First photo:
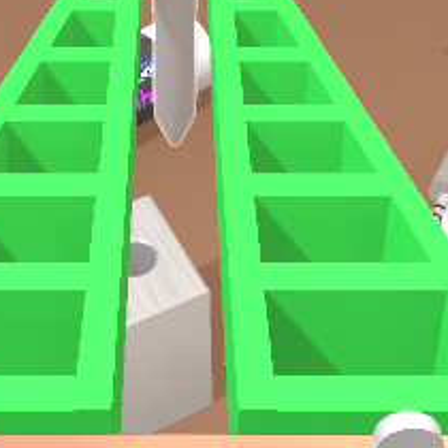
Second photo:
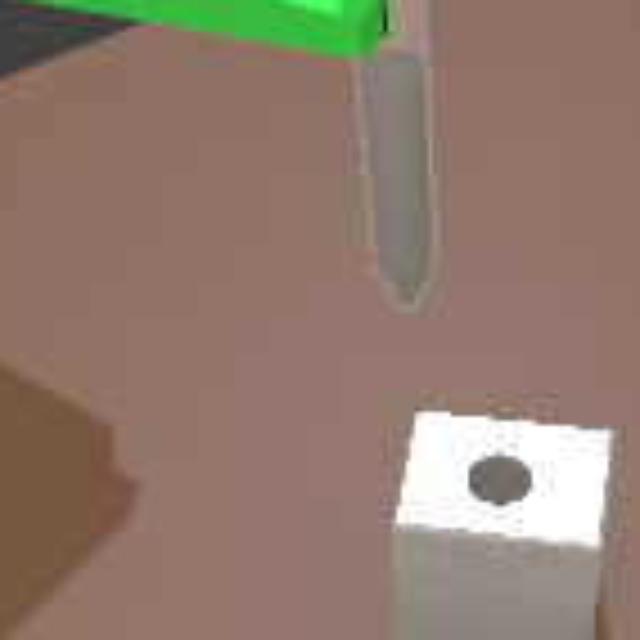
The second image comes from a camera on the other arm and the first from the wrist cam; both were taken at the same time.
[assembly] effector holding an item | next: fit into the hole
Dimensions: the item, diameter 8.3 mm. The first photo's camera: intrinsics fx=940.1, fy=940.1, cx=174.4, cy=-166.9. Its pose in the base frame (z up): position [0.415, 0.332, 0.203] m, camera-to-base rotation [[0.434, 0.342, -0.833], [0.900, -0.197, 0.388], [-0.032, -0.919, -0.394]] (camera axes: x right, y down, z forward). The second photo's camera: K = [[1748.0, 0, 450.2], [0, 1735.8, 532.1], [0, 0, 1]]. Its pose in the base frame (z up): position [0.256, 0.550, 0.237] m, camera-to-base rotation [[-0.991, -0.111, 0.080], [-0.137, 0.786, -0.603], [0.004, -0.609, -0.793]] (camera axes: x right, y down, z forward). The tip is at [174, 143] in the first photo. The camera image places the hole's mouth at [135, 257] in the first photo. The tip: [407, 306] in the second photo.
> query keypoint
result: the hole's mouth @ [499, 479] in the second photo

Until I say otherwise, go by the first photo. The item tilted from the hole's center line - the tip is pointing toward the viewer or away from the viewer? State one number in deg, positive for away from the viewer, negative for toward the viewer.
1

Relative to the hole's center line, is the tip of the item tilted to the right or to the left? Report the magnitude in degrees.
2° left

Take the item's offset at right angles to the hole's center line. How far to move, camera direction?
9.5 mm away from the camera.

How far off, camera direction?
9.5 mm too close to the camera.
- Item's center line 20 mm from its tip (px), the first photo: [174, 59]
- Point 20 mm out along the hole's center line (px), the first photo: [130, 187]
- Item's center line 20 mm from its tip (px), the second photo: [400, 191]
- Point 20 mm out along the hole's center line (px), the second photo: [503, 388]
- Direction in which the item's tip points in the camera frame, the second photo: [0.03, 0.59, 0.80]
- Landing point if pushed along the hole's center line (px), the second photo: [412, 496]
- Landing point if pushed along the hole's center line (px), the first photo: [180, 290]

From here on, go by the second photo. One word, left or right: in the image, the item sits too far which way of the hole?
left

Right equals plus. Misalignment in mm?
-13.0 mm
